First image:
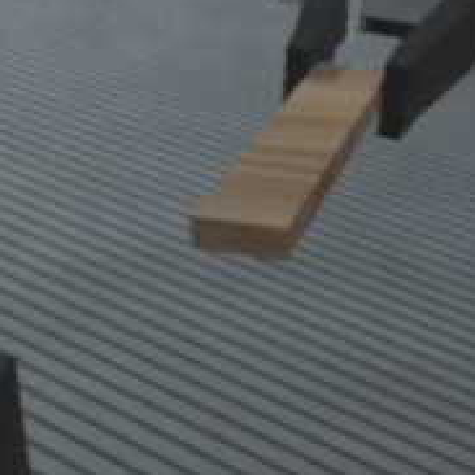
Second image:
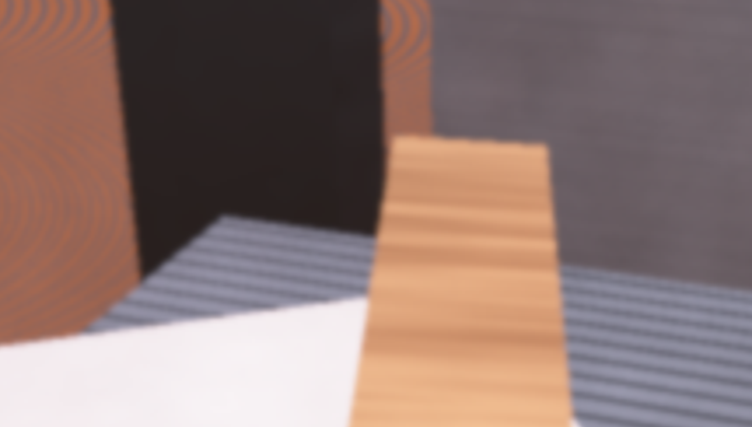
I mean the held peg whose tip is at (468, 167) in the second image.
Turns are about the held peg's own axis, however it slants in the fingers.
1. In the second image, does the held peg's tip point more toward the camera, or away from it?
away

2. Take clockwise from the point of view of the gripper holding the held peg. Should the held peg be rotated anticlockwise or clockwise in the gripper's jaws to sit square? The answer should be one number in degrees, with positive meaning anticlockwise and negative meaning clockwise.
+4

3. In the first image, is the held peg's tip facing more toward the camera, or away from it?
toward

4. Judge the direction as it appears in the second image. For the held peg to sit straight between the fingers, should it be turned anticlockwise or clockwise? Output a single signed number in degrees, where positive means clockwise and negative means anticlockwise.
-4
